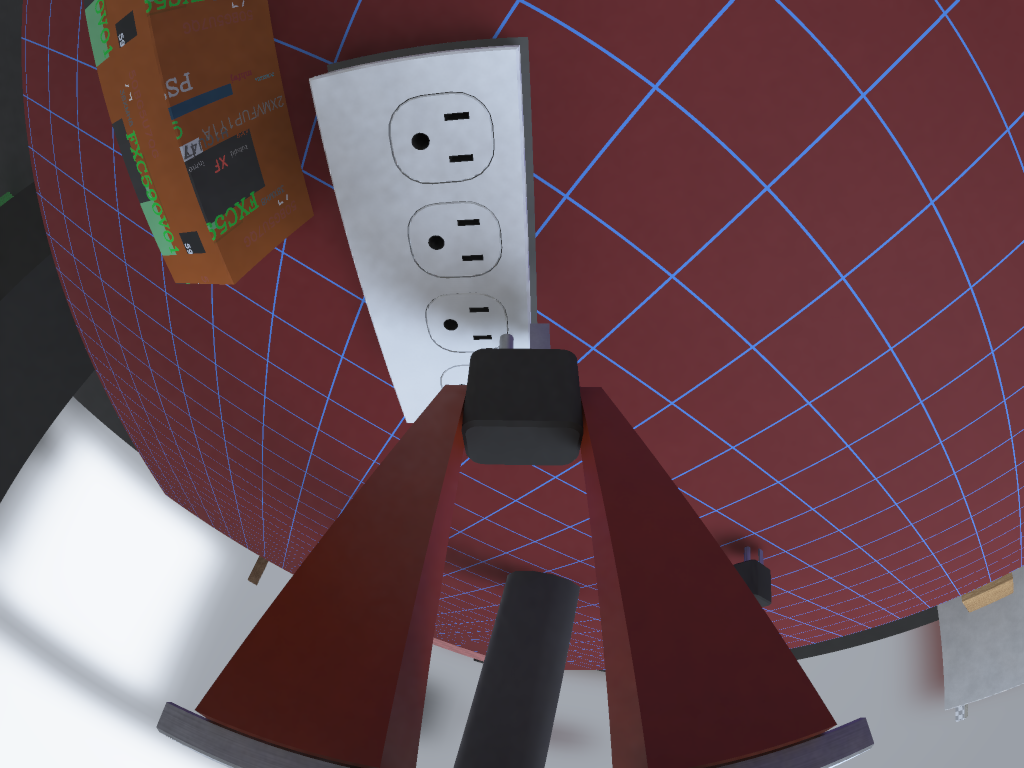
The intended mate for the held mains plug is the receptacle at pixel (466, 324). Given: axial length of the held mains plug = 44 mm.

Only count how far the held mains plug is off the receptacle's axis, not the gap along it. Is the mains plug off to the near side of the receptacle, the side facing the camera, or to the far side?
near

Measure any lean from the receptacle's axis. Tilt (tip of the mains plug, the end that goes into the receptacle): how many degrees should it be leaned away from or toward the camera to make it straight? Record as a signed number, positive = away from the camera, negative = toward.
4°

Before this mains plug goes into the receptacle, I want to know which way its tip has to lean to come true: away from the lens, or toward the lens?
Away from the lens

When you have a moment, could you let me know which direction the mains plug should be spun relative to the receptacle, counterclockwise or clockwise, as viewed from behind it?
Counterclockwise

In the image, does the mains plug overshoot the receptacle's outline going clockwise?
Yes.

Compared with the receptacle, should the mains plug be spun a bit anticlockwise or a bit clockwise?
anticlockwise

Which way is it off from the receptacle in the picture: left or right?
Right

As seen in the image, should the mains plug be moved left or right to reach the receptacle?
Left

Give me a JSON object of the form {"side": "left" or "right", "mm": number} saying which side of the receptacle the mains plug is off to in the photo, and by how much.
{"side": "right", "mm": 20.5}
